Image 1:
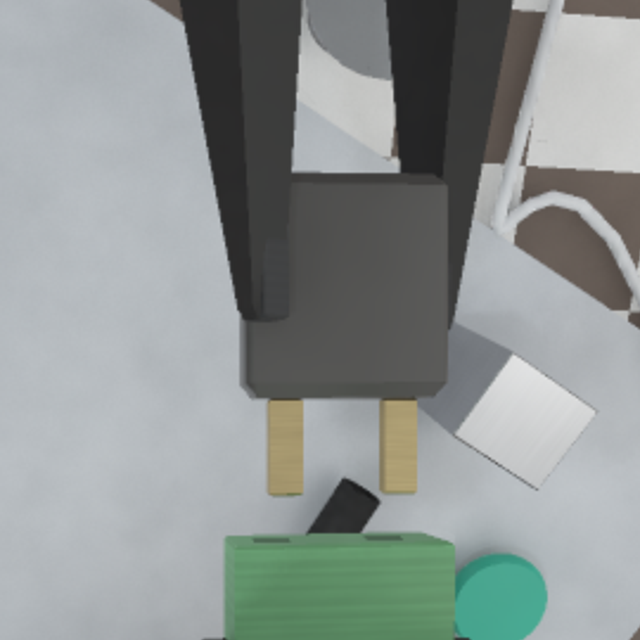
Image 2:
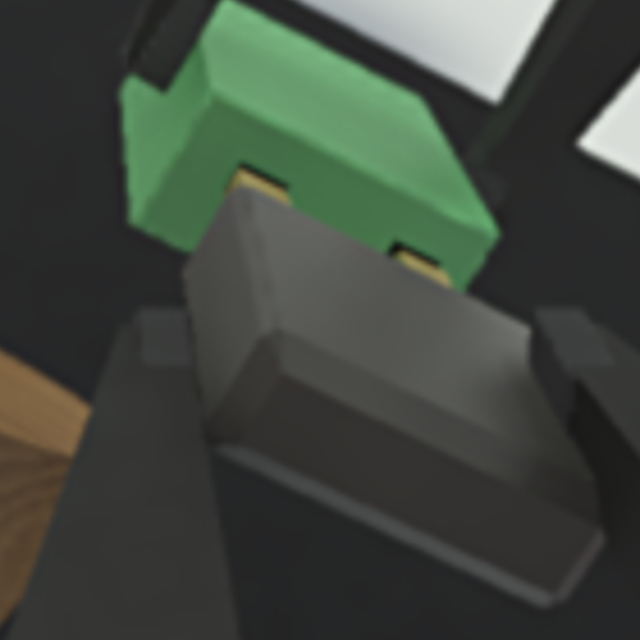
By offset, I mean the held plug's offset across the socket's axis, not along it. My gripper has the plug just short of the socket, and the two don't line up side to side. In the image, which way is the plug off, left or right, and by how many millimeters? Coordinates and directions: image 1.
Right, 2.7 mm
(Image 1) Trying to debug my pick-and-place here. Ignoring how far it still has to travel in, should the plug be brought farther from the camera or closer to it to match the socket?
Farther
